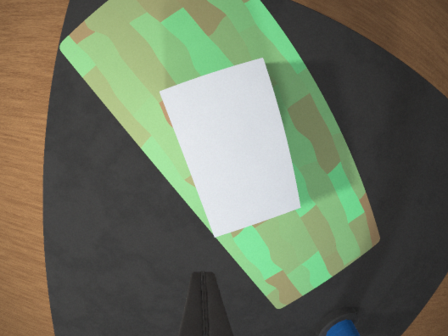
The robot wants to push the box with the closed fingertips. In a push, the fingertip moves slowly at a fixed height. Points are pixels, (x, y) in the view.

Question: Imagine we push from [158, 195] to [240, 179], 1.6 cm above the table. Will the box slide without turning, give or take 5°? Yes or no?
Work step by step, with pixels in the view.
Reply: In the view, it goes mostly right.
The center of mass is at [231, 144]. Projected to the push's height, it's at [228, 140].
The push's line passes below the center of mass.
Pushing right, below the center of mass, turns it counterclockwise.
Answer: No
